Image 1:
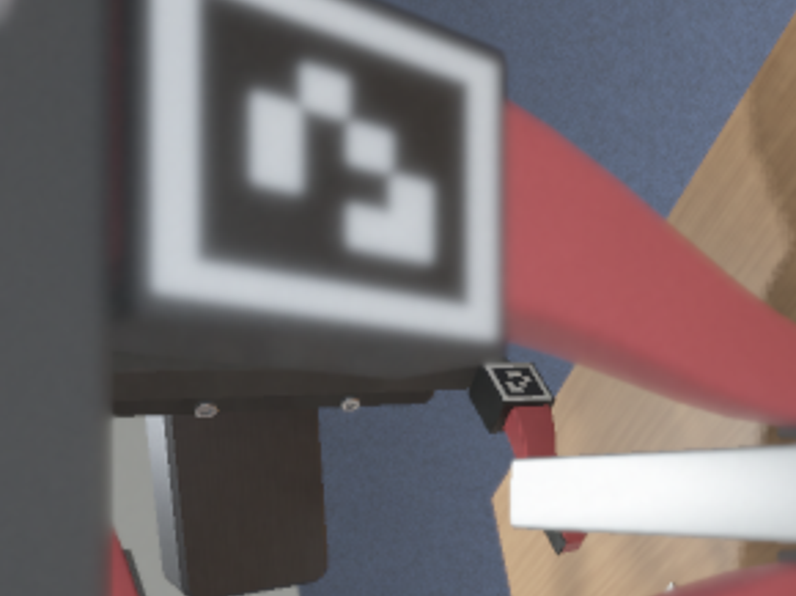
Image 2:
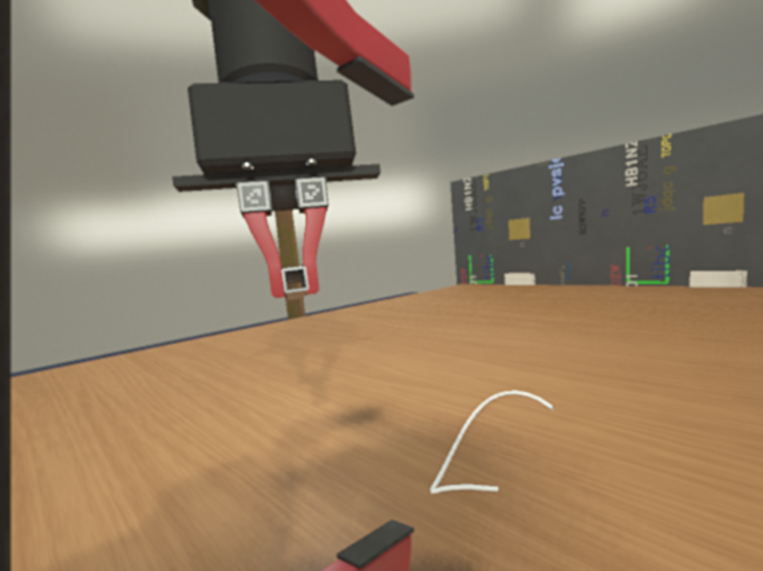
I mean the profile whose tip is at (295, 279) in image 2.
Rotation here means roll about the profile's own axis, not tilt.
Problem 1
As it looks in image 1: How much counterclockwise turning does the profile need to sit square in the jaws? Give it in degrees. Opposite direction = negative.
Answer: 1
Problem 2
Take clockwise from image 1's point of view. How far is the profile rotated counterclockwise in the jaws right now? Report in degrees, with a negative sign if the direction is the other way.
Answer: -1
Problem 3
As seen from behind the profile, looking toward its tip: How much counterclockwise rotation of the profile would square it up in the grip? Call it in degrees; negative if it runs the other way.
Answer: 1
